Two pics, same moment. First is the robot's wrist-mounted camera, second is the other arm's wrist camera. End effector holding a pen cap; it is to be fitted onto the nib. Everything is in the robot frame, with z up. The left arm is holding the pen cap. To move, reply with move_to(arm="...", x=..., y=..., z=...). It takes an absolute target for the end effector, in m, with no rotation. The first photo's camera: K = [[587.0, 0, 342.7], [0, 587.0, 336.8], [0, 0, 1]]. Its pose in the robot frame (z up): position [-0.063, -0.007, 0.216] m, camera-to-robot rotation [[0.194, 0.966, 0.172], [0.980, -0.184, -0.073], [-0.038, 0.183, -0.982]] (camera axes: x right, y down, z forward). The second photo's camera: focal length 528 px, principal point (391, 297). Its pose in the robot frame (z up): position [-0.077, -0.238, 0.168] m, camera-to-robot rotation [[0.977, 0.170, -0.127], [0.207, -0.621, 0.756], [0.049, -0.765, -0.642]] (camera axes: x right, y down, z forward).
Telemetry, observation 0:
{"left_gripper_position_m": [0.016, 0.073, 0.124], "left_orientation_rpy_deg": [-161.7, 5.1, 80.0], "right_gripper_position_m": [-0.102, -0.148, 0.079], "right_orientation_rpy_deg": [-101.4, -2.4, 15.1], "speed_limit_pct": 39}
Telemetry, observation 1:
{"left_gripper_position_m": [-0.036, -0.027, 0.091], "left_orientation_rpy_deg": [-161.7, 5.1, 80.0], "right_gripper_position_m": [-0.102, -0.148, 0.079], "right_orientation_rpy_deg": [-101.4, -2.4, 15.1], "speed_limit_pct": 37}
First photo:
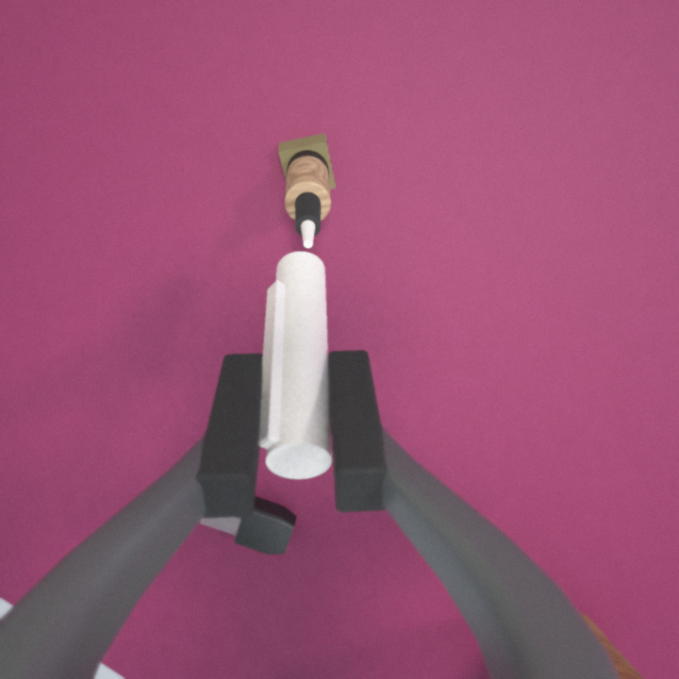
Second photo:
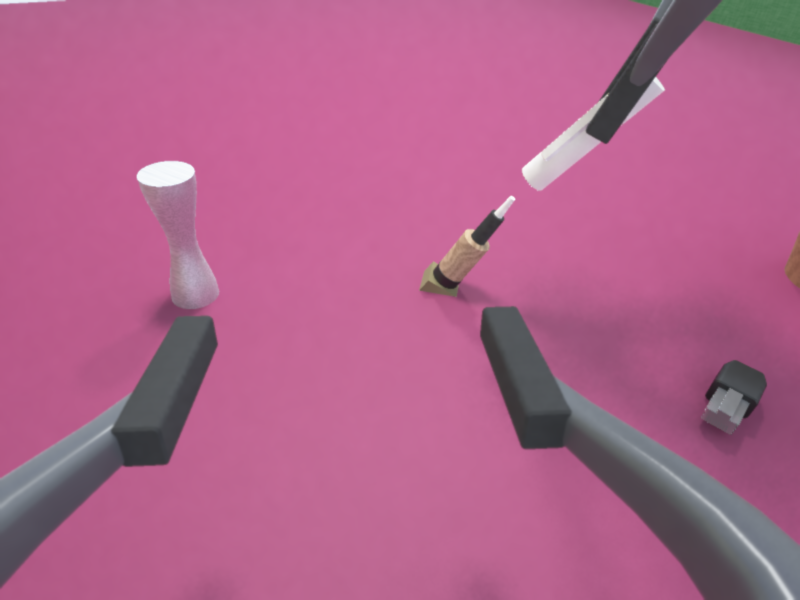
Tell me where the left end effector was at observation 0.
[0.016, 0.073, 0.124]

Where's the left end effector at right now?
[-0.036, -0.027, 0.091]

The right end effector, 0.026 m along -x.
move_to(arm="right", x=-0.128, y=-0.148, z=0.079)

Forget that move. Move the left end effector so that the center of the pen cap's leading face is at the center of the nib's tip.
move_to(arm="left", x=-0.042, y=-0.025, z=0.080)
